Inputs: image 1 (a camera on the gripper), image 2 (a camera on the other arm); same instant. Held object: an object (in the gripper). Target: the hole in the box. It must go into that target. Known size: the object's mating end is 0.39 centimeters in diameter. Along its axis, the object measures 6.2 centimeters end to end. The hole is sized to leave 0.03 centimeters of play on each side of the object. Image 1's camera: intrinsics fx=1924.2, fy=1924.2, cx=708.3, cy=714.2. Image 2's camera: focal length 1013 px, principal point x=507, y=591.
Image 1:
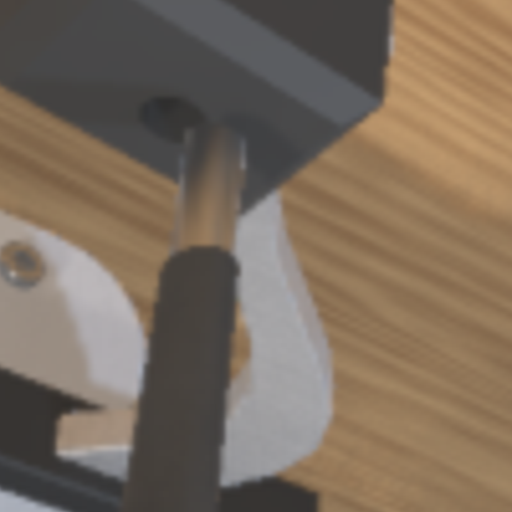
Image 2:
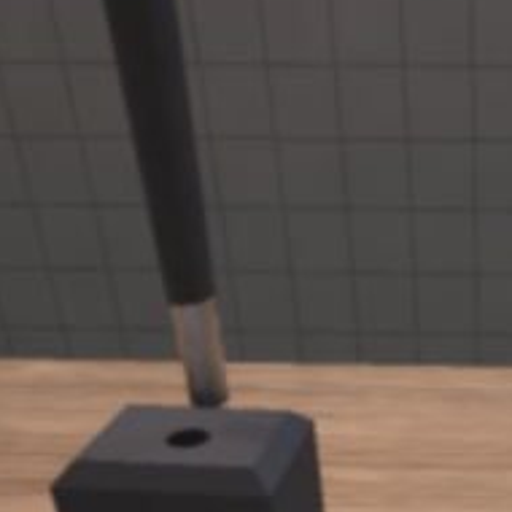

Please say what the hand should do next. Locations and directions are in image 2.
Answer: Shift the object 2.7 mm left and 2.1 mm towards the camera. Then push it straight in.
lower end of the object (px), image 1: x=216, y=141
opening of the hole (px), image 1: x=174, y=120
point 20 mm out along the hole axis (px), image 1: x=138, y=371
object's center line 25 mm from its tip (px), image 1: x=173, y=469
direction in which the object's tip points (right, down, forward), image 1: [-0.01, -0.91, 0.42]
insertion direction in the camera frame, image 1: [-0.01, -0.91, 0.42]
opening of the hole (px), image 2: x=188, y=438
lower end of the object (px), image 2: x=210, y=401
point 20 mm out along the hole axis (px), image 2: x=147, y=226
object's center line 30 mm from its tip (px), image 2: x=149, y=57
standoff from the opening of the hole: 2.7 mm
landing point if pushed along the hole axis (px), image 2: x=214, y=425
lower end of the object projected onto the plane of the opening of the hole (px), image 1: x=220, y=110

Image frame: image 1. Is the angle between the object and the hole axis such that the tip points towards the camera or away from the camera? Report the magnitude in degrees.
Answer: 0 degrees
